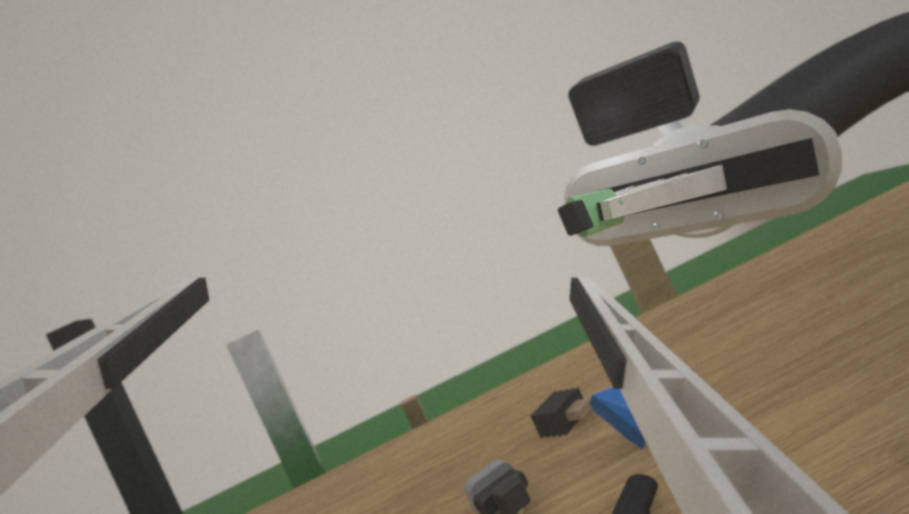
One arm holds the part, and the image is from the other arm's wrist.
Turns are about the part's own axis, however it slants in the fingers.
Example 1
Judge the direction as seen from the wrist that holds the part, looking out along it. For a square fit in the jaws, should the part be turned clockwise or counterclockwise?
counterclockwise

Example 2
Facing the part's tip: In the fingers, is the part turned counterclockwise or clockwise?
counterclockwise
